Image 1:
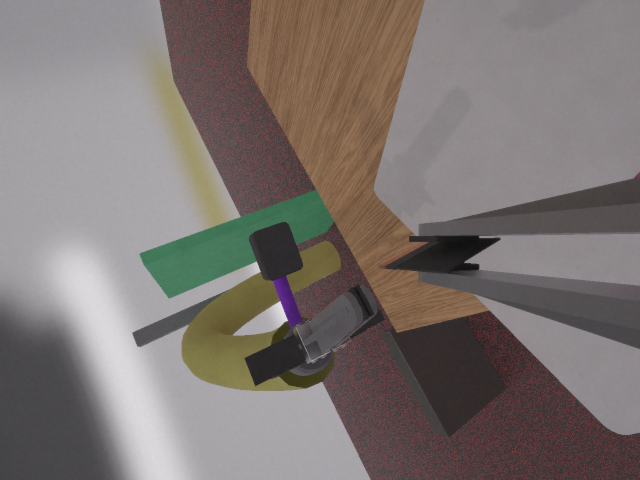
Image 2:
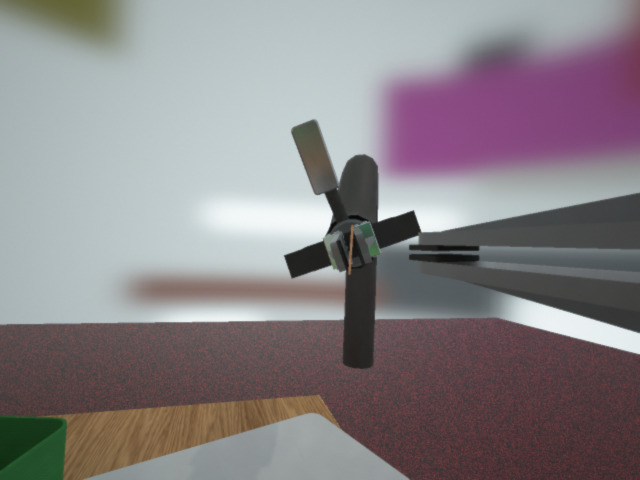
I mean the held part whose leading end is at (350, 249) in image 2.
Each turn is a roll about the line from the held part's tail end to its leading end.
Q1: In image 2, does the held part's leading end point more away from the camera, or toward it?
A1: Toward

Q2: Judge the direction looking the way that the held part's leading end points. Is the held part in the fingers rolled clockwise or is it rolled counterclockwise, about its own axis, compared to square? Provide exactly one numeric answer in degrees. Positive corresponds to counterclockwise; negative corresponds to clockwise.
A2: 23
